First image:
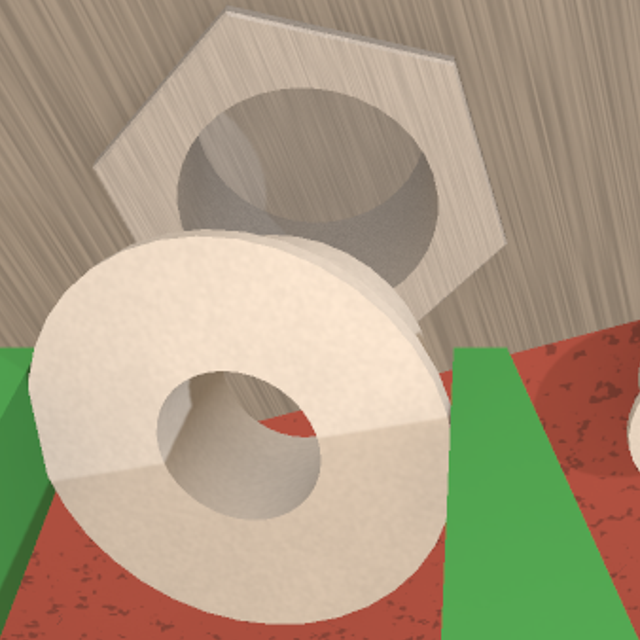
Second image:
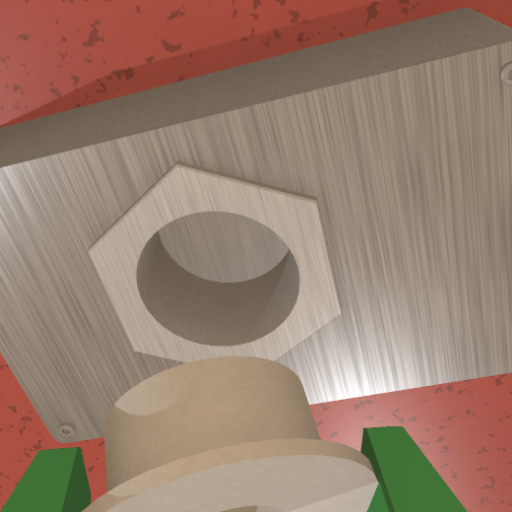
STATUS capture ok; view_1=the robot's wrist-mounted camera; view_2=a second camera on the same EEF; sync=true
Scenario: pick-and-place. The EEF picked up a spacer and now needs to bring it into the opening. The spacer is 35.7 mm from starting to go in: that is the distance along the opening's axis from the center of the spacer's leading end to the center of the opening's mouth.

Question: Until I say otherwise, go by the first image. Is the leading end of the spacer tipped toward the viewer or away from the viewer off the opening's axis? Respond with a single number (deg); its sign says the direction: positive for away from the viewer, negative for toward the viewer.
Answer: +12

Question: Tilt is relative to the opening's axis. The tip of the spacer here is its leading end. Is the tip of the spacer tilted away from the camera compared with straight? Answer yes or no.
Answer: yes

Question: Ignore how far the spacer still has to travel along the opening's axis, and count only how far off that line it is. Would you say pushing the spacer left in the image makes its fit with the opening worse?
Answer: Yes

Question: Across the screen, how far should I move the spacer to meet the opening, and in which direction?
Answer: 1.3 mm to the right

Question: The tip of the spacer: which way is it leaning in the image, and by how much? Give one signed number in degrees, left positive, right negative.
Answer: -17°

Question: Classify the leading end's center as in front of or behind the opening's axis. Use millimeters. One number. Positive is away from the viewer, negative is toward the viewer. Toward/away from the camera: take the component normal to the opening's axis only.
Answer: -0.3

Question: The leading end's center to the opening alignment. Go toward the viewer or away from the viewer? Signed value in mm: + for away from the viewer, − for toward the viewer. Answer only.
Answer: +0.3

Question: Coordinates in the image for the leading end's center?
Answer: (293, 371)

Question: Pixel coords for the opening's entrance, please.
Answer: (310, 209)

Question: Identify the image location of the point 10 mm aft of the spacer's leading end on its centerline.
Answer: (263, 412)

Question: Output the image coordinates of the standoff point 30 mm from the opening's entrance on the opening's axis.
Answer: (306, 343)

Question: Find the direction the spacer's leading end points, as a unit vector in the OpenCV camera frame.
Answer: [0.15, -0.46, 0.88]

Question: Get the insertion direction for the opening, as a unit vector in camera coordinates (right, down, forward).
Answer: [-0.11, -0.66, 0.74]

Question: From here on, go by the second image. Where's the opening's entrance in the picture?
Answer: (217, 283)

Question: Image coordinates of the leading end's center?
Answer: (207, 415)

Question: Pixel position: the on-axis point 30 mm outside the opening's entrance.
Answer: (203, 386)

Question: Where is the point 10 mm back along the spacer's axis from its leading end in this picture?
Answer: (218, 477)

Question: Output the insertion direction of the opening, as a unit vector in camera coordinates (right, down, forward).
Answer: [0.04, -0.48, 0.88]

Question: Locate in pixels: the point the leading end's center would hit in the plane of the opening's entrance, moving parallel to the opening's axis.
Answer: (223, 285)

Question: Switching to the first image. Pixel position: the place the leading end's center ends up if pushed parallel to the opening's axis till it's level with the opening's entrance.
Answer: (300, 206)

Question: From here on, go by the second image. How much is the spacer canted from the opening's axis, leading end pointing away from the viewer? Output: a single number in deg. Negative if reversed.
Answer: -12

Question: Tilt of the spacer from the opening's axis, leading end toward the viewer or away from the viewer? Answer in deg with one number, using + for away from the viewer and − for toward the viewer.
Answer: -12
